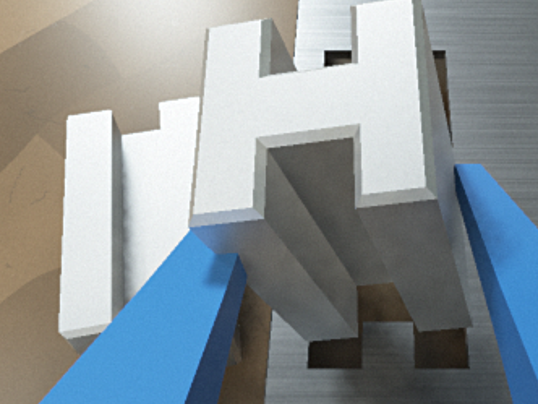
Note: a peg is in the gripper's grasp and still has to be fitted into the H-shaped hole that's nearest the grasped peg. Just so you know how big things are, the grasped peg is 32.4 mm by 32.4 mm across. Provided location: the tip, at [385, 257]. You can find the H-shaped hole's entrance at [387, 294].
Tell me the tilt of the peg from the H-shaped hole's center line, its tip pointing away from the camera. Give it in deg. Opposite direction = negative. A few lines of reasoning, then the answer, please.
Tip at [385, 257]
50 mm back along its center line: [324, 134]
If it were straight, that would be at [391, 95]
The difference has a component of 36.2 px closer to the camera
At about 5.27 px/mm, that's 36.2 / 5.27 = 6.9 mm
Its upper end leans asin(6.9 / 50) = 8° that way, so its tip points farther from the camera
=> 8
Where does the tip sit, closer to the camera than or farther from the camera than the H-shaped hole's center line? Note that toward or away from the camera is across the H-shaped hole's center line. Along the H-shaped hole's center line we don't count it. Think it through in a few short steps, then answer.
Tip at [385, 257], H-shaped hole at [387, 294]
Gap along the axis ≈ 15.0 mm
Pushed straight in, it lands at [384, 290]
Its miss has a component of 4.4 px farther from the camera
Scale that way ≈ 4.17 px/mm
Offset = 4.4 / 4.17 = 1.1 mm
=> Farther
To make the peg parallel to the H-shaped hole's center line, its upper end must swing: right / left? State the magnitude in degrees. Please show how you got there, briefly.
Tip at [385, 257]
50 mm back along its center line: [324, 134]
If it were straight, that would be at [391, 95]
The difference has a component of 64.2 px left
At about 6.78 px/mm, that's 64.2 / 6.78 = 9.5 mm
Its upper end leans asin(9.5 / 50) = 11° that way, so its tip points right
=> 11° right
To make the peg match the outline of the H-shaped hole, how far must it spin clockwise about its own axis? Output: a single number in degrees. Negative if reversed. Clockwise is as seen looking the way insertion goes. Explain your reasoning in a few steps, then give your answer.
Across its tip, its midline runs from [314, 264] to [459, 249]
Matched to the H-shaped hole, that would run from [314, 263] to [459, 251]
So it's rolled about 1° counterclockwise
=> 1
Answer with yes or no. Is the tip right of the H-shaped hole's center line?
No
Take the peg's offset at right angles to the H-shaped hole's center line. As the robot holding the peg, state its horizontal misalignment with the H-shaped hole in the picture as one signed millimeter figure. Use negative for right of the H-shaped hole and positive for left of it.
+0.7 mm
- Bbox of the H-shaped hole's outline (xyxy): [307, 228, 468, 369]
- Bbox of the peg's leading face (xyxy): [314, 184, 464, 334]
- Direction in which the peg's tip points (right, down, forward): [0.19, 0.46, 0.87]
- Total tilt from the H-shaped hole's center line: 14°
